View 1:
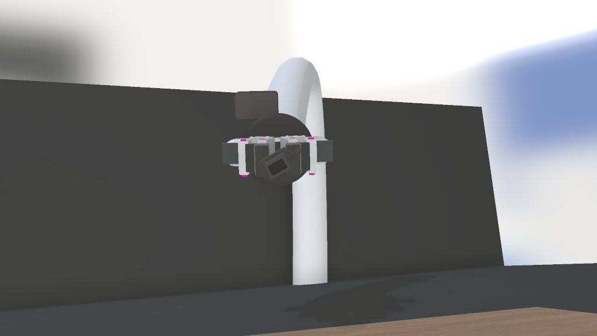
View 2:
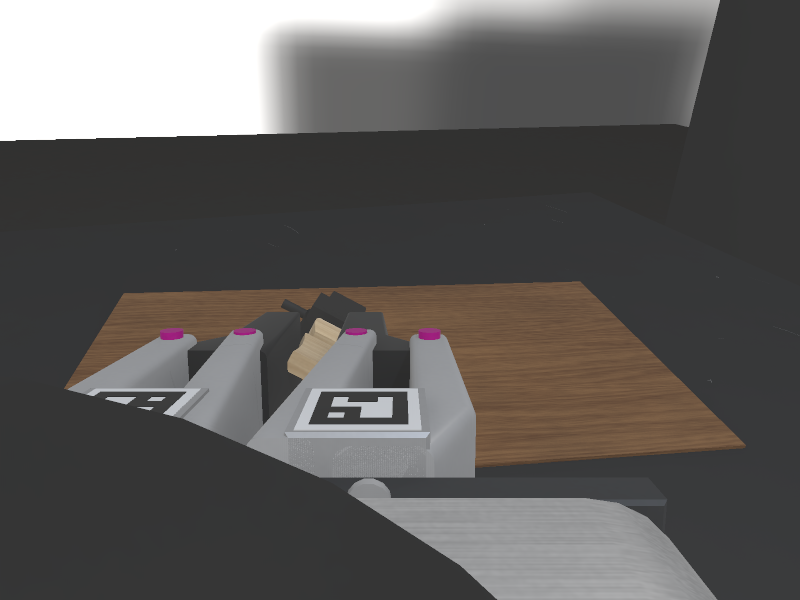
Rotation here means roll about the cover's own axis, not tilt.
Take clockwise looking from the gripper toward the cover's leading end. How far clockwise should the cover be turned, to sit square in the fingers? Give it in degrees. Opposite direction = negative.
-28

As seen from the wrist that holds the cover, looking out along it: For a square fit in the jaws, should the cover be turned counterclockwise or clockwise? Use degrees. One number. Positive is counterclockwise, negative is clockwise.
28
